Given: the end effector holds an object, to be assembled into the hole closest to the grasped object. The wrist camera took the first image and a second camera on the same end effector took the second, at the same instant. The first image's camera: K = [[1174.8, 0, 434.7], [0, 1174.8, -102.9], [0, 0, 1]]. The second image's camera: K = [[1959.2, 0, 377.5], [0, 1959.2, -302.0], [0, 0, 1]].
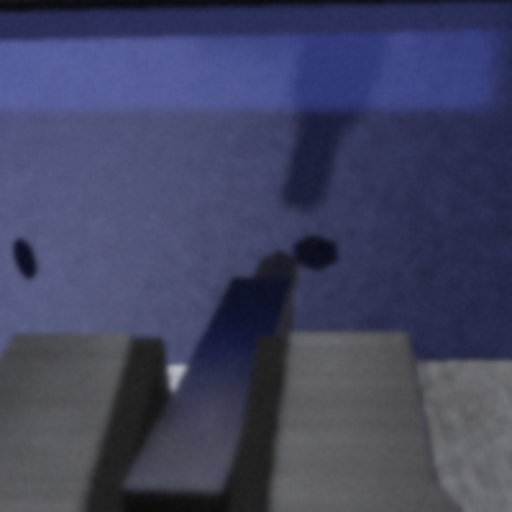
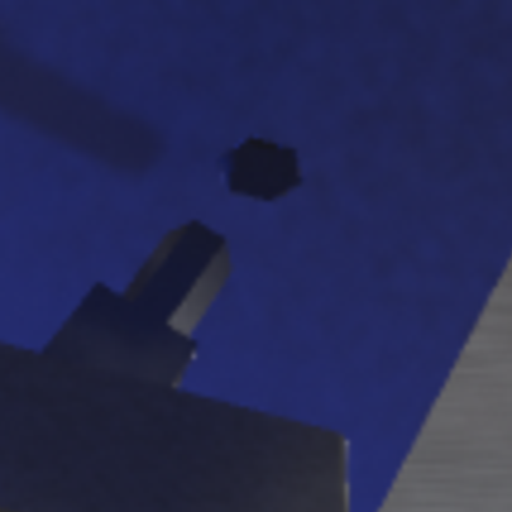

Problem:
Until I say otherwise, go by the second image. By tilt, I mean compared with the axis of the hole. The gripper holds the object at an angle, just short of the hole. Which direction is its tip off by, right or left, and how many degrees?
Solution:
Right, 21 degrees

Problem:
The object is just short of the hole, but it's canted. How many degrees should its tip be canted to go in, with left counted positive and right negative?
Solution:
+21°

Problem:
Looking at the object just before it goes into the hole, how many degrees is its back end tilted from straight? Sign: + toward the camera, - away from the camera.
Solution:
+3°

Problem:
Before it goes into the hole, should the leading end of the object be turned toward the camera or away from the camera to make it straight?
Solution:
toward

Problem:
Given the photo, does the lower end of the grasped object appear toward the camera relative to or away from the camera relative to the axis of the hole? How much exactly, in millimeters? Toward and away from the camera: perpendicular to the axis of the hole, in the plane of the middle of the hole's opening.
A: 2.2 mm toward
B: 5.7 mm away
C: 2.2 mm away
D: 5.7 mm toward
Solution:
C

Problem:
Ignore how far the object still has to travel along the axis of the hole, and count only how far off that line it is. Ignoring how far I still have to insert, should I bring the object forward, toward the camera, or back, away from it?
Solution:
I should bring it forward.

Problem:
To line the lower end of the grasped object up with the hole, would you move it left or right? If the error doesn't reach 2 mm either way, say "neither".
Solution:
right

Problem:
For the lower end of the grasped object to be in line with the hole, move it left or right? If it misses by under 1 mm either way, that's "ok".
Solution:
right

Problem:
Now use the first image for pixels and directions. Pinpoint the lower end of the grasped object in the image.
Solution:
(280, 269)

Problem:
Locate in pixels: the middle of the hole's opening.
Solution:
(315, 253)

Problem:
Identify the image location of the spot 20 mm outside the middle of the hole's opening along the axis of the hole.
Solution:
(294, 426)

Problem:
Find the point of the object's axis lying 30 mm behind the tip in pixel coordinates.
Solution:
(207, 453)

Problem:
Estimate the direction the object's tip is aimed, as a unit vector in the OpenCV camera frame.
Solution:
[0.04, -0.13, 0.99]

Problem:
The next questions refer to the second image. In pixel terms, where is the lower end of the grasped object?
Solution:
(201, 249)

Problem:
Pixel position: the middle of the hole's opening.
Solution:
(260, 171)

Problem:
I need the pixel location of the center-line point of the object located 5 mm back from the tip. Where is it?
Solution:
(161, 305)

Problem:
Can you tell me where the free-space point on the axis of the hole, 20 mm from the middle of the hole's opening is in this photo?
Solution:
(239, 451)

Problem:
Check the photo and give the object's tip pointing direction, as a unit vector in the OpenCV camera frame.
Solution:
[0.35, -0.37, 0.86]

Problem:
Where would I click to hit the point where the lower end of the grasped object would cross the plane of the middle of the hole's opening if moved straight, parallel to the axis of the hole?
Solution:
(206, 196)

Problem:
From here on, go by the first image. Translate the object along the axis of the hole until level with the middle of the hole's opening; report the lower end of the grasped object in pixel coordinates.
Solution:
(285, 236)
